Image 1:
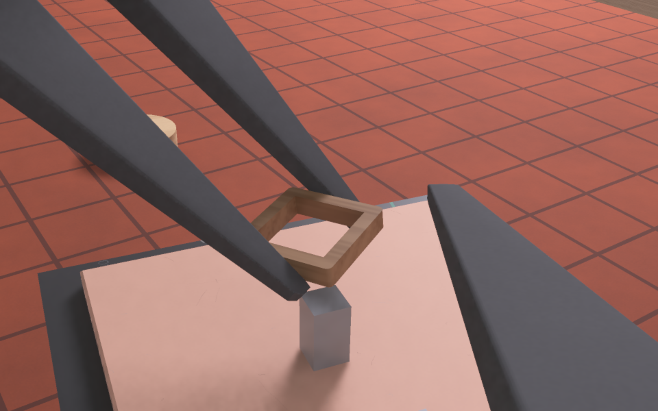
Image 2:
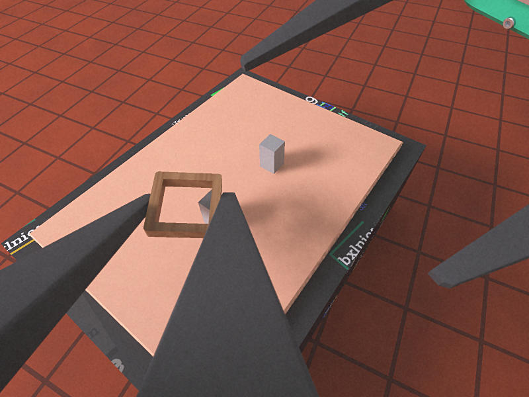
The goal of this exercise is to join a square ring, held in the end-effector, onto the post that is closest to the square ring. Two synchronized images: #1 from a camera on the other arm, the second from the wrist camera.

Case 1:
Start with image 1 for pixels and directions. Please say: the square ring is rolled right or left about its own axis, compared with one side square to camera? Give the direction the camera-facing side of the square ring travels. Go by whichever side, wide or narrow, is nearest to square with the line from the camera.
left

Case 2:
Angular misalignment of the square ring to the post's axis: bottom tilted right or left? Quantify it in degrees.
right, 6°

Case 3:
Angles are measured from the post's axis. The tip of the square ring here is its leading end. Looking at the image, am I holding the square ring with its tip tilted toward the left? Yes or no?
No

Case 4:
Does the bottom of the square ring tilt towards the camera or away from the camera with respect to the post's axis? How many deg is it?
away, 3°

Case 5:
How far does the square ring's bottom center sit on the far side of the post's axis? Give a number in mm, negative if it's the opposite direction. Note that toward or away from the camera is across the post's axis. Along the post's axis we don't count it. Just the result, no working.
+13.0

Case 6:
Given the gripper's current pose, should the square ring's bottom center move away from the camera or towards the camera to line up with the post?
towards

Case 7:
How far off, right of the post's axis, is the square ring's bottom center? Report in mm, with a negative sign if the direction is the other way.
-3.8

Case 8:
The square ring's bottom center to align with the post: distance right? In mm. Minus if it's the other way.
+3.8
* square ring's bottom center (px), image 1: (310, 243)
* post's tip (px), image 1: (325, 299)
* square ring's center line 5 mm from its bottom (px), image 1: (308, 227)
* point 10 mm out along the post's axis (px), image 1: (325, 266)
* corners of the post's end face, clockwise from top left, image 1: (299, 293), (335, 284), (351, 306), (314, 316)
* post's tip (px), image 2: (212, 200)
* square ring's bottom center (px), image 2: (186, 207)
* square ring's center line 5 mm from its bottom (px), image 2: (185, 201)
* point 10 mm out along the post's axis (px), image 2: (209, 187)
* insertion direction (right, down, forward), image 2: [0.02, 0.59, 0.81]
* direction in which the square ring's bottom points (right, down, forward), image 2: [-0.07, 0.54, 0.84]
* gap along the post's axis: 8.6 mm
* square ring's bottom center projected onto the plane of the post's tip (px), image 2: (190, 218)
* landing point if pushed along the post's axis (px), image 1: (310, 270)

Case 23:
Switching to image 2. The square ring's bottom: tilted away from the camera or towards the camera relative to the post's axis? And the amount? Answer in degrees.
away, 5°

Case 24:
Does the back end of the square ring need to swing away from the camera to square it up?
Yes

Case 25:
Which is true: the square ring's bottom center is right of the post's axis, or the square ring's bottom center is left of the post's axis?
left

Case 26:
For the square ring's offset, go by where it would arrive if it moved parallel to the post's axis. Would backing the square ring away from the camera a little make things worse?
No

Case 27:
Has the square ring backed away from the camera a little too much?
No
